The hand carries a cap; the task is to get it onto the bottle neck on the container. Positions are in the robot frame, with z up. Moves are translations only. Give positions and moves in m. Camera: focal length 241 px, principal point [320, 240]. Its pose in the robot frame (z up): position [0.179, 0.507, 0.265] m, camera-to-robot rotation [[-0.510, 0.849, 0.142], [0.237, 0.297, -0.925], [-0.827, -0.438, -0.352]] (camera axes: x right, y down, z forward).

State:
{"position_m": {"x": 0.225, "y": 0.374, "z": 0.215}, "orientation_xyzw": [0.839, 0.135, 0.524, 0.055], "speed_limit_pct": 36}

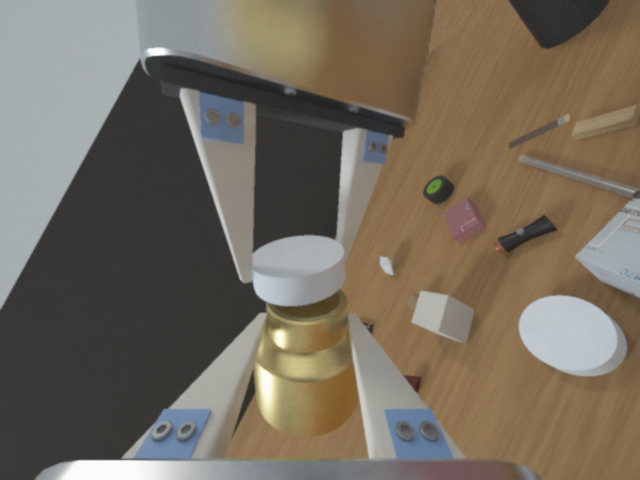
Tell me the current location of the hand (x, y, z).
{"x": 0.225, "y": 0.374, "z": 0.215}
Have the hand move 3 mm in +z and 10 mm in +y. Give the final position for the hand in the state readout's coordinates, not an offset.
{"x": 0.225, "y": 0.384, "z": 0.218}
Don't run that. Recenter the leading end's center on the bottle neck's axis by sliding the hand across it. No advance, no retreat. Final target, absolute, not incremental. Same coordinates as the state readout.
{"x": 0.223, "y": 0.376, "z": 0.212}
